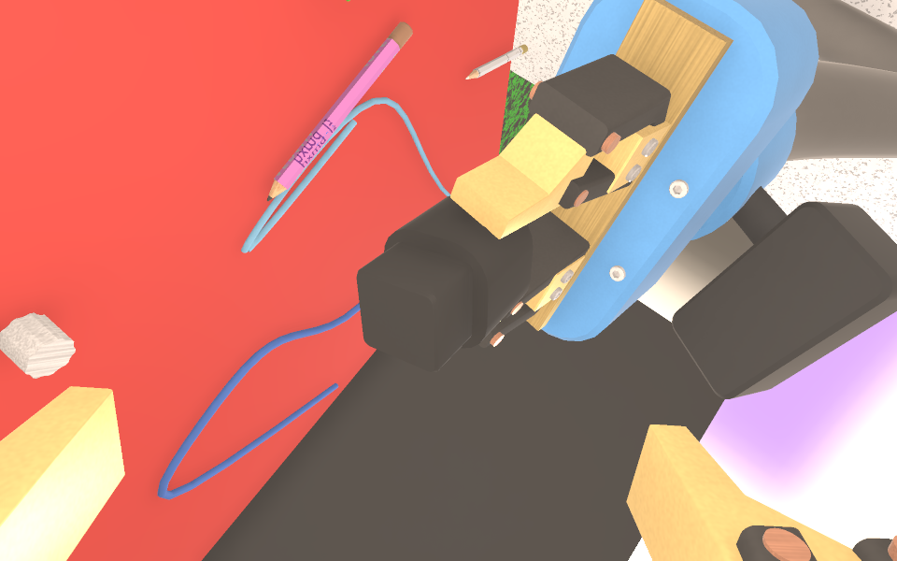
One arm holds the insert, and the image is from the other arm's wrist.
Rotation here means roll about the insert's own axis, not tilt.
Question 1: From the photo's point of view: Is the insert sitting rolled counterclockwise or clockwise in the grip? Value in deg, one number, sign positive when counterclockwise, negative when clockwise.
22
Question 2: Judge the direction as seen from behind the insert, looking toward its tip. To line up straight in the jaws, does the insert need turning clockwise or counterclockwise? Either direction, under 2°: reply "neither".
Counterclockwise
